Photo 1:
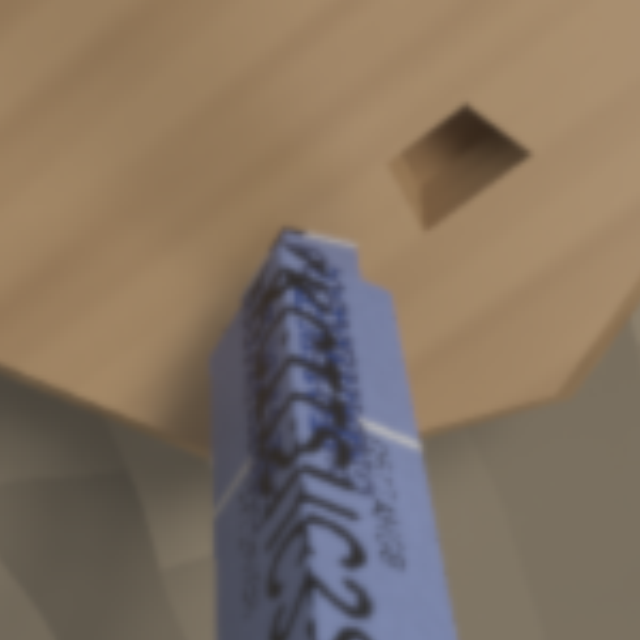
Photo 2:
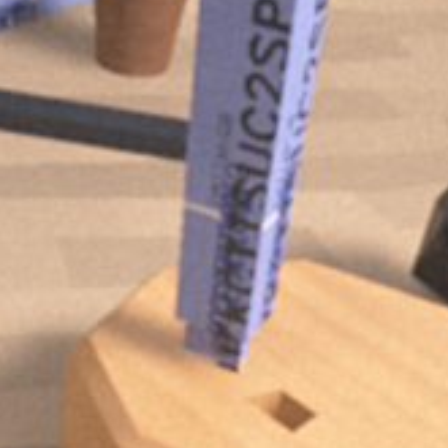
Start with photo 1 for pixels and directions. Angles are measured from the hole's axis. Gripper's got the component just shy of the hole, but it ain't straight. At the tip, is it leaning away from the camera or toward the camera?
Toward
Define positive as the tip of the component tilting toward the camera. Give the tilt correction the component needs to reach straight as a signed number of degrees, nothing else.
-3
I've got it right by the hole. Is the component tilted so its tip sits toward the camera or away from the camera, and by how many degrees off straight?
Tip toward the camera, 3°
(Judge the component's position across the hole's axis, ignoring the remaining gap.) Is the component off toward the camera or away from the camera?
away from the camera
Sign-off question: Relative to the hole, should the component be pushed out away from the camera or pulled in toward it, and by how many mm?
In toward the camera, 5.7 mm
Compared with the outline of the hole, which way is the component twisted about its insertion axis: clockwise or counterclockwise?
It's twisted counterclockwise.
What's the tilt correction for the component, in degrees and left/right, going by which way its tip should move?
2° right
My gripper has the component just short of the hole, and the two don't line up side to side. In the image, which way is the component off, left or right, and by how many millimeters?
Left, 9.6 mm
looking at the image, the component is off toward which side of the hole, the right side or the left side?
the left side
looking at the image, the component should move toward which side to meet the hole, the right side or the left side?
the right side
